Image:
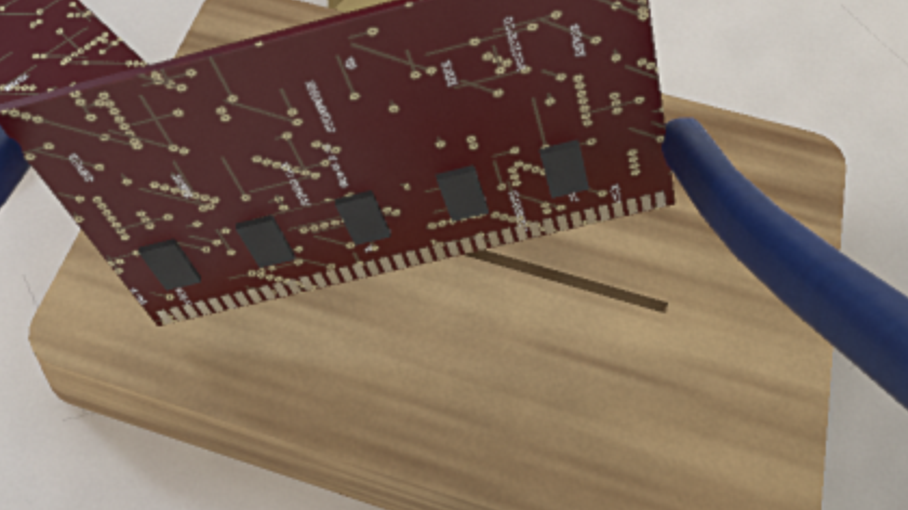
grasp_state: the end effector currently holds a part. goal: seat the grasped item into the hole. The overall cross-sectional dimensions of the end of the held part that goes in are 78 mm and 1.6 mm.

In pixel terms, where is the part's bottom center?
(409, 263)
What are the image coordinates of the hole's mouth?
(424, 238)
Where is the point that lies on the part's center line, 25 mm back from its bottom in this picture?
(364, 162)
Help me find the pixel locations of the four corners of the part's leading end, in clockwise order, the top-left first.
(169, 315), (660, 199), (663, 208), (168, 324)
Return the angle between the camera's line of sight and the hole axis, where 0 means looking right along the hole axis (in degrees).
30
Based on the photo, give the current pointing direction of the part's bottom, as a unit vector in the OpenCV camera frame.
[0.26, 0.66, 0.70]
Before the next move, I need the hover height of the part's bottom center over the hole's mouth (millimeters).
14
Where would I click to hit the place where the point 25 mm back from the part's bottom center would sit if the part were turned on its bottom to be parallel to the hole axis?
(418, 170)
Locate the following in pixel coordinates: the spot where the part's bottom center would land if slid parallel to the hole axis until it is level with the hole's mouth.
(405, 306)
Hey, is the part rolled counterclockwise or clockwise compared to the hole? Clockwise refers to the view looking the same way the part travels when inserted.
Counterclockwise
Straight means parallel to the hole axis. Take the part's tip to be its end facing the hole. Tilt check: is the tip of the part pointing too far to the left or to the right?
right
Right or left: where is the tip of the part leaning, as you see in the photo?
right
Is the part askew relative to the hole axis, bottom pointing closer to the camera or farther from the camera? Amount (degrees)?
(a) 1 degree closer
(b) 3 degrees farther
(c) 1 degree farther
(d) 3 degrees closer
d
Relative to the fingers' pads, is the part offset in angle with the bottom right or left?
Right
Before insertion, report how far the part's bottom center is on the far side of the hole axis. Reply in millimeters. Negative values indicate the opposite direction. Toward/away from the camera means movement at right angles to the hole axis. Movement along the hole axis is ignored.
-12
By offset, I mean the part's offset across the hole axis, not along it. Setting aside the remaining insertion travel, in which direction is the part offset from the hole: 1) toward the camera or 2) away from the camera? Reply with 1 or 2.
1
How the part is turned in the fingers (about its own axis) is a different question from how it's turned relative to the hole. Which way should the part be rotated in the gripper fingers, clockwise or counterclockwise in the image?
Clockwise
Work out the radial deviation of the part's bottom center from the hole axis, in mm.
12
